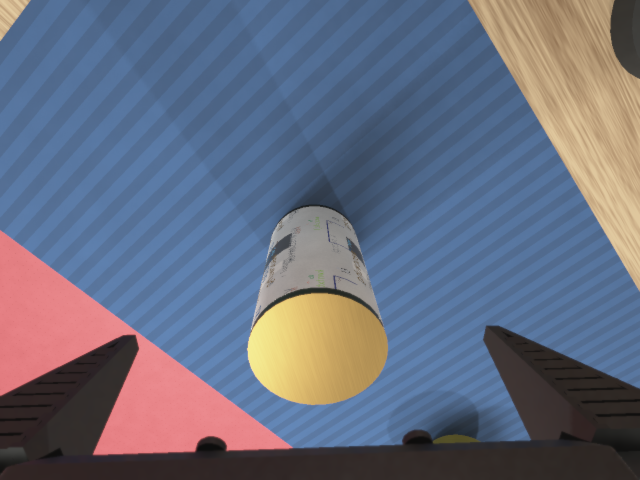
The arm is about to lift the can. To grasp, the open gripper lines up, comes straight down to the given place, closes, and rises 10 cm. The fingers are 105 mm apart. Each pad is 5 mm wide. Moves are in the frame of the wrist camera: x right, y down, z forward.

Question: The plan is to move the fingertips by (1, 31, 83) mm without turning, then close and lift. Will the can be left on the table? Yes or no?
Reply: No

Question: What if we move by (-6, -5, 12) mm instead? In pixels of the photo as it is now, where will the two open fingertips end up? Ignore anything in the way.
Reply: (136, 315) and (450, 308)

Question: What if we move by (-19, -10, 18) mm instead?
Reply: (109, 299) and (409, 292)
